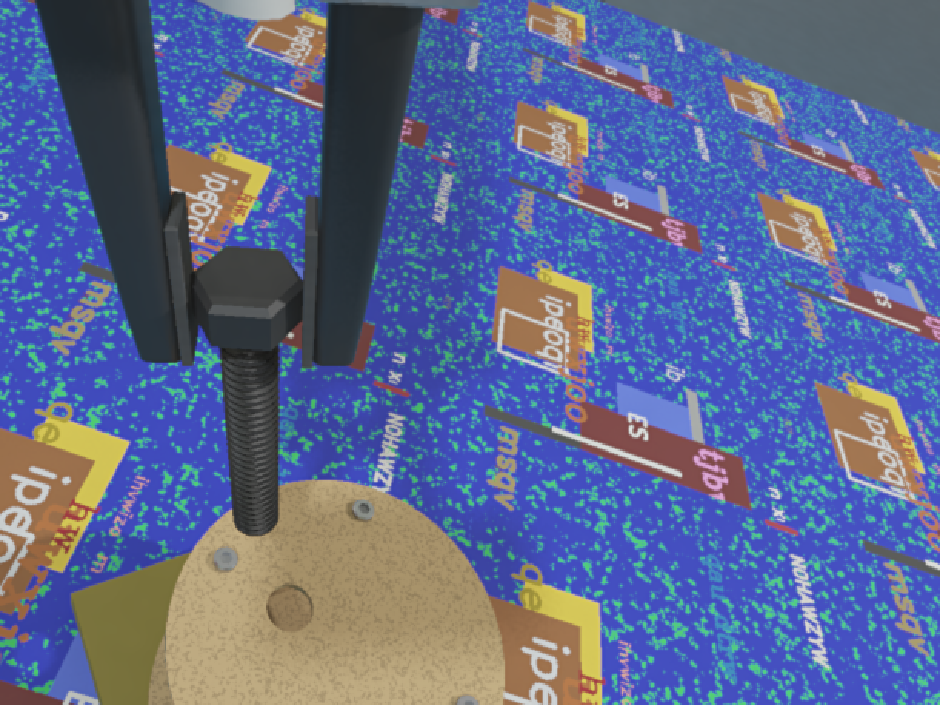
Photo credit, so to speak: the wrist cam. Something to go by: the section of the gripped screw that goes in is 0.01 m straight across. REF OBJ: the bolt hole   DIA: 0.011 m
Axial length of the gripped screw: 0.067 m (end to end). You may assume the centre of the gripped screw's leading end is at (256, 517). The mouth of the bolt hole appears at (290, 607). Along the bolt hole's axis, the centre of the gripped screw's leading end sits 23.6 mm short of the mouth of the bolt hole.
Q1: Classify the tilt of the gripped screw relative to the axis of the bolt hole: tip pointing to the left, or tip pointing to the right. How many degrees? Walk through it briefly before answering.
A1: Tip at (256, 517)
50 mm back along its center line: (249, 353)
If it were straight, that would be at (312, 374)
The difference has a component of 65.9 px to the left
At about 6.04 px/mm, that's 65.9 / 6.04 = 10.9 mm
Its rear end leans asin(10.9 / 50) = 13° that way, so its tip points to the right
=> Right, 13 deg

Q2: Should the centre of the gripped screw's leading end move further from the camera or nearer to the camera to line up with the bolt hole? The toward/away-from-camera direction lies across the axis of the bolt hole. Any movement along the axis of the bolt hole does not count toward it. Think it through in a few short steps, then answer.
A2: Tip at (256, 517), bolt hole at (290, 607)
Gap along the axis ≈ 23.6 mm
Pushed straight in, it lands at (237, 565)
Its miss has a component of 15.0 px further from the camera
Scale that way ≈ 4.2 px/mm
Offset = 15.0 / 4.2 = 3.6 mm
=> Nearer

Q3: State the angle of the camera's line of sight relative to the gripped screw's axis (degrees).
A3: 32 deg

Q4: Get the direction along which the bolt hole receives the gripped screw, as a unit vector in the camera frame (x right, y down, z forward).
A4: [-0.28, 0.65, 0.70]

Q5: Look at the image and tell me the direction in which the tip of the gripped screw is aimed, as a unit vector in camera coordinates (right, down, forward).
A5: [-0.07, 0.72, 0.69]

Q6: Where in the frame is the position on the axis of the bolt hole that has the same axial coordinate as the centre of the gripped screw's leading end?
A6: (314, 563)
